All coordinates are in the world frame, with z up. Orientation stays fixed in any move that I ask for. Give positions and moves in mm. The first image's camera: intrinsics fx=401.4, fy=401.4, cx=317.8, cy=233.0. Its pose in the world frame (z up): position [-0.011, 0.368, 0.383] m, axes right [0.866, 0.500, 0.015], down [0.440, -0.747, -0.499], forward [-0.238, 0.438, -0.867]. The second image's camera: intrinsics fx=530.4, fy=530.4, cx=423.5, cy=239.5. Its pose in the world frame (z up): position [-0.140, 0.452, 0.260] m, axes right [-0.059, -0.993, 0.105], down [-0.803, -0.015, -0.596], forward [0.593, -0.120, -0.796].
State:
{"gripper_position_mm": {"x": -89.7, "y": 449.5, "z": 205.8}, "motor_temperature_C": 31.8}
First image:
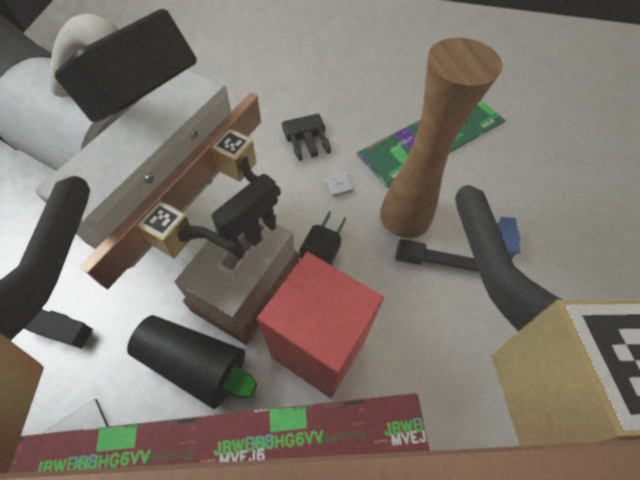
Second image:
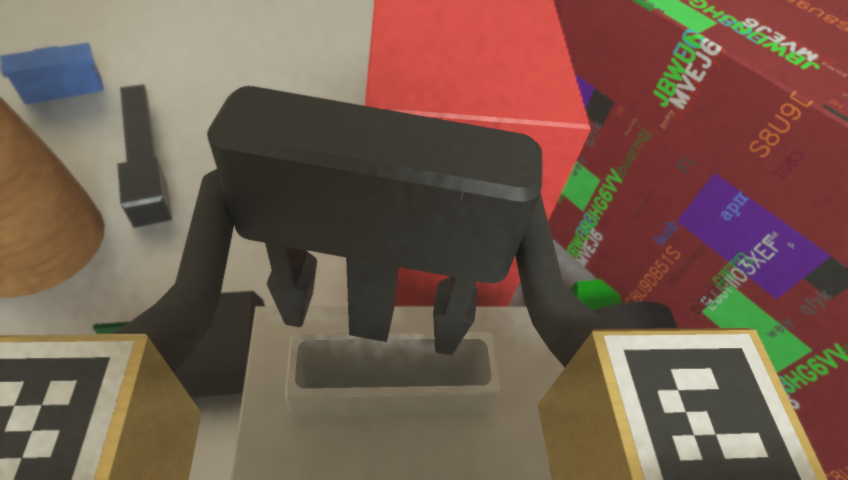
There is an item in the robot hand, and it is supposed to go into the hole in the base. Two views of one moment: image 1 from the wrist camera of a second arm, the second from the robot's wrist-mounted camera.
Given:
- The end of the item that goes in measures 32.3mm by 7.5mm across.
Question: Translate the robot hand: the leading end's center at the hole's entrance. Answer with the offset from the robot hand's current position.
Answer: {"x": -5.6, "y": -4.0, "z": -4.7}
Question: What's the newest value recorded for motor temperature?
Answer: 31.8 C
